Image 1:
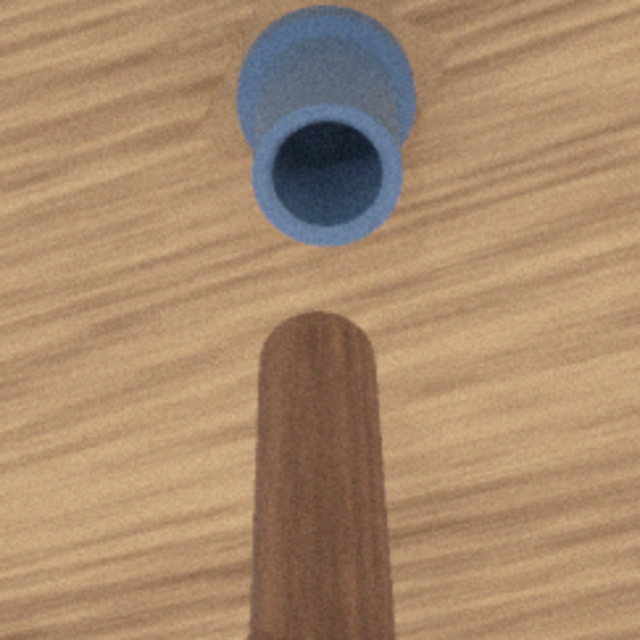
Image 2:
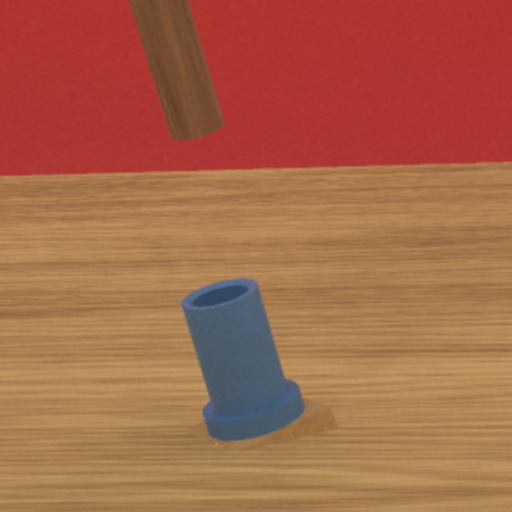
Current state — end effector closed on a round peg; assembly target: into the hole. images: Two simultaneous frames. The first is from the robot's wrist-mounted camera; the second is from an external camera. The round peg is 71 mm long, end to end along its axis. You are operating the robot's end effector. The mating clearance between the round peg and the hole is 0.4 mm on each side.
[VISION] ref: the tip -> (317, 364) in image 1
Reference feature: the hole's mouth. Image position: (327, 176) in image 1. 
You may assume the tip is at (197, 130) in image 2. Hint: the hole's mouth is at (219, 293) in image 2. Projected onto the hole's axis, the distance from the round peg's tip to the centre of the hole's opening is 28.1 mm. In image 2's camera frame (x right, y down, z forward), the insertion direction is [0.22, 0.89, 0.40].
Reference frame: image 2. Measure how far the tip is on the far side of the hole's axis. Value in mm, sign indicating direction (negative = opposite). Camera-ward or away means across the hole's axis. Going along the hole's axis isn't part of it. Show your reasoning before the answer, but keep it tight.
Image 2: tip at (197, 130), hole at (219, 293)
Image 1: tip at (317, 364), hole at (327, 176)
Let g be the gap along the axis, d the offset away from image 2's camera, and s the offset to the right in image 2
s ≈ 4.4 mm
In image 2 it looks 28.0 mm out along the axis: 0.95 g + 0.3 d = 28.0
In image 1 it looks 15.3 mm out along the axis: 0.35 g + 0.74 d + 0.57 s = 15.3
Solving: g = 28.2 mm, d = 3.9 mm
Answer: 3.9

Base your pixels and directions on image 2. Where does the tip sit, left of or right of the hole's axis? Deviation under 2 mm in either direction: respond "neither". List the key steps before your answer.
Tip at (197, 130), hole at (219, 293)
Gap along the axis ≈ 28.1 mm
Pushed straight in, it lands at (241, 280)
Its miss has a component of 25.0 px right
Scale that way ≈ 5.71 px/mm
Offset = 25.0 / 5.71 = 4.4 mm
Answer: right

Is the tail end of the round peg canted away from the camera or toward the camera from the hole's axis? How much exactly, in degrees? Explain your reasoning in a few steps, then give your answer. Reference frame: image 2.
If it were straight, the round peg would be seen about 76° from end-on
It's seen about 76° from end-on
Its tail end leans 76 - 76 = 0°
Answer: 0 degrees

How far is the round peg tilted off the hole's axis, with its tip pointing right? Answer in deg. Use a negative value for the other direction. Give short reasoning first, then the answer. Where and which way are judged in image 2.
Tip at (197, 130)
20 mm back along its center line: (164, 19)
If it were straight, that would be at (165, 19)
The difference has a component of 1.3 px left
At about 5.94 px/mm, that's 1.3 / 5.94 = 0.2 mm
Its tail end leans asin(0.2 / 20) = 1° that way, so its tip points right
Answer: 1
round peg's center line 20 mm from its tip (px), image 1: (319, 477)
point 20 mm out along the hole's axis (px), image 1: (328, 260)
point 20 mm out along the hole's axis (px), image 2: (187, 187)
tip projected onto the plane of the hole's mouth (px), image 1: (316, 235)
